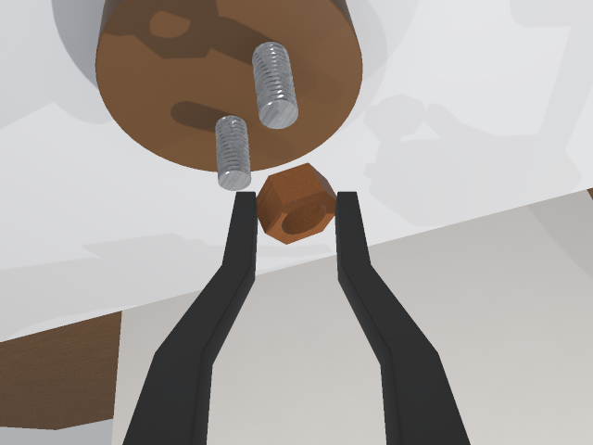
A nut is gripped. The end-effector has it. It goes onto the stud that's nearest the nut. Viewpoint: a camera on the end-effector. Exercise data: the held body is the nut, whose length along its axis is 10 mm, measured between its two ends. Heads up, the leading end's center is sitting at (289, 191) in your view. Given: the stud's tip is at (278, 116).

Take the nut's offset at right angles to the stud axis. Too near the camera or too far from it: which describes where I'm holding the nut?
Too far from it.

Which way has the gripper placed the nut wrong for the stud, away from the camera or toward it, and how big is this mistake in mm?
Away from the camera, 5.7 mm.

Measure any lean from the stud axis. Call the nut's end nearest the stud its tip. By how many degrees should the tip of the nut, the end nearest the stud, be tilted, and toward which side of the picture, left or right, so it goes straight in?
15° to the right

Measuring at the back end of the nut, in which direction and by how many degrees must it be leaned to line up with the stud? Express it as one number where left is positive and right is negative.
+15°

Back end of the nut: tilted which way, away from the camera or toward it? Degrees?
Toward the camera, 2°

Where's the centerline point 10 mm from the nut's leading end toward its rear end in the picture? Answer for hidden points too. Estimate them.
(303, 218)

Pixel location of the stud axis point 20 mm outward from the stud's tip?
(286, 170)

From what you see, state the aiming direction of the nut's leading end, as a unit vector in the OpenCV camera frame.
[-0.38, -0.77, 0.52]

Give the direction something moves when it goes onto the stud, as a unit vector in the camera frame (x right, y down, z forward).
[-0.13, -0.85, 0.51]

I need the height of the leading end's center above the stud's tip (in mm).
22.8 mm

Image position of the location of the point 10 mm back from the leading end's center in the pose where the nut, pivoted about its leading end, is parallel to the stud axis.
(294, 221)

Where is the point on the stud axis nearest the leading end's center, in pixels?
(288, 178)

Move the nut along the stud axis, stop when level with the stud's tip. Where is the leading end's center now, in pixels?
(280, 129)

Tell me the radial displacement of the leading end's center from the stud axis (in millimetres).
5.7 mm
